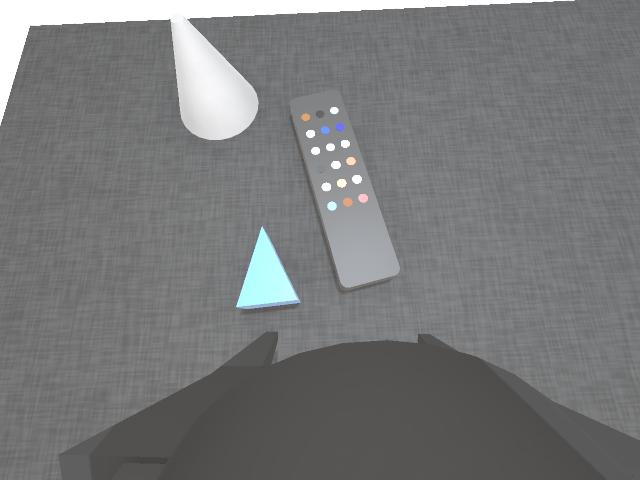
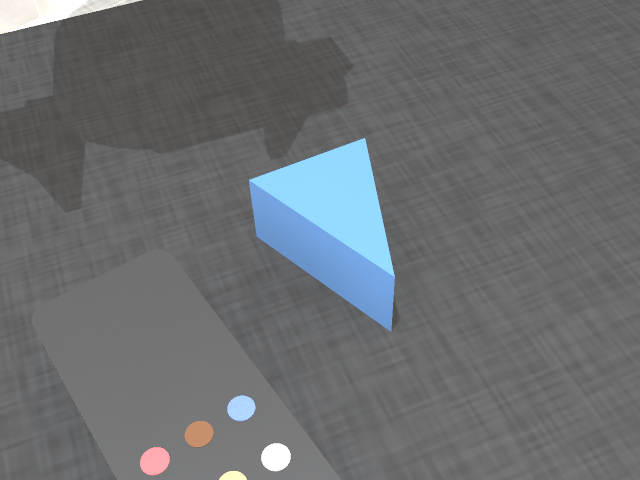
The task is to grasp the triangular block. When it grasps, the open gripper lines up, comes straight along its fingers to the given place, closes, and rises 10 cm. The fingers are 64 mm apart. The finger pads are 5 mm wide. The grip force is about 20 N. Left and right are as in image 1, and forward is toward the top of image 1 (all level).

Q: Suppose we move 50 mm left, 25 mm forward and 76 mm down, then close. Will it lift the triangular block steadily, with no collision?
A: Yes.

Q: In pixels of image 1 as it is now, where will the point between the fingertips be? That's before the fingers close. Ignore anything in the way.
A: (270, 297)

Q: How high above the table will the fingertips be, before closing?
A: 3 mm

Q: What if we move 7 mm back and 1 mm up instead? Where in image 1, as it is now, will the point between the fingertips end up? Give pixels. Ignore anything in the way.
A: (348, 352)

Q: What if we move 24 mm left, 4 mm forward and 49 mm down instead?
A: (302, 327)

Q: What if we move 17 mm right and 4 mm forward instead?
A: (383, 328)

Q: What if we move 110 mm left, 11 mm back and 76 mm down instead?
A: (182, 349)
